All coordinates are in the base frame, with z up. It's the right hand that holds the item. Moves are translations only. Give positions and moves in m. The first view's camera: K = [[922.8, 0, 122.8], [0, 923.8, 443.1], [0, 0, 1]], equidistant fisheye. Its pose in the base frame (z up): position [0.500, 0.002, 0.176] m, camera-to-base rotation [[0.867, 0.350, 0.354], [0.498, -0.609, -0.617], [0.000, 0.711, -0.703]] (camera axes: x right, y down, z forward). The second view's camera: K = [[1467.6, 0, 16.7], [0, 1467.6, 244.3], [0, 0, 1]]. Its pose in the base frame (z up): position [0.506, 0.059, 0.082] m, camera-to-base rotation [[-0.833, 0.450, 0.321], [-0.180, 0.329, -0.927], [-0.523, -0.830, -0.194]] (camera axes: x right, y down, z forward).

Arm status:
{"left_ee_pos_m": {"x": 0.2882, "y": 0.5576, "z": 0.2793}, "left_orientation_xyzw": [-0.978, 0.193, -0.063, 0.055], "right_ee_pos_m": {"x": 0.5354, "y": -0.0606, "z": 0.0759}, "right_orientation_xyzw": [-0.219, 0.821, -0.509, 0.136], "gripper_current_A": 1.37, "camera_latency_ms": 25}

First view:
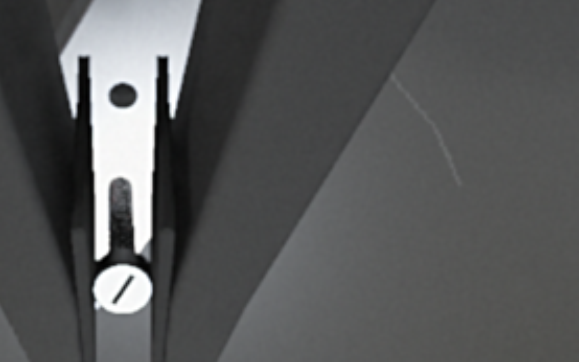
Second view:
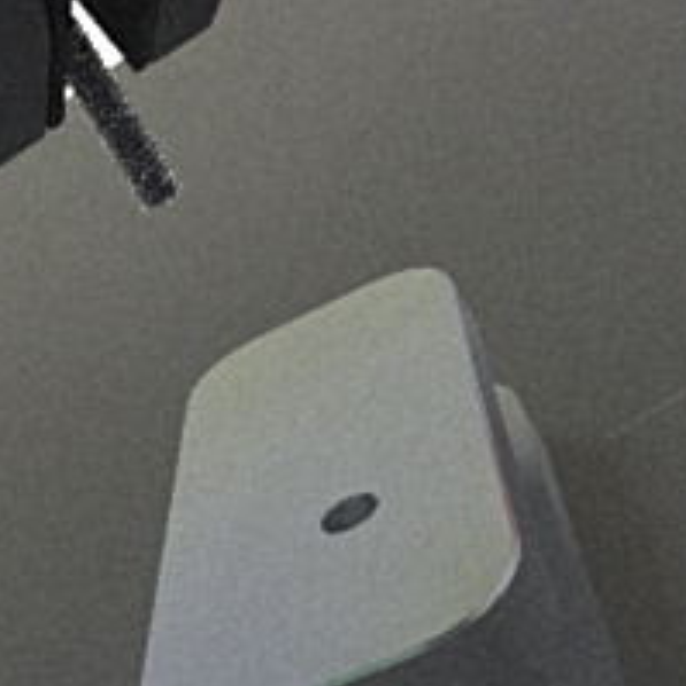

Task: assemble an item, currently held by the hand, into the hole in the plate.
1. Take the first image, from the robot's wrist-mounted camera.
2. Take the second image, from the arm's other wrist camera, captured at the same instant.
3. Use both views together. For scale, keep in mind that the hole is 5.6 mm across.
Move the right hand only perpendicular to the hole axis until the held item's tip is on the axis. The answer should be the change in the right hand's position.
{"x": 0.0000, "y": 0.0007, "z": 0.0000}
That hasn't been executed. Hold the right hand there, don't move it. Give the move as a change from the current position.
{"x": 0.0000, "y": 0.0000, "z": 0.0000}
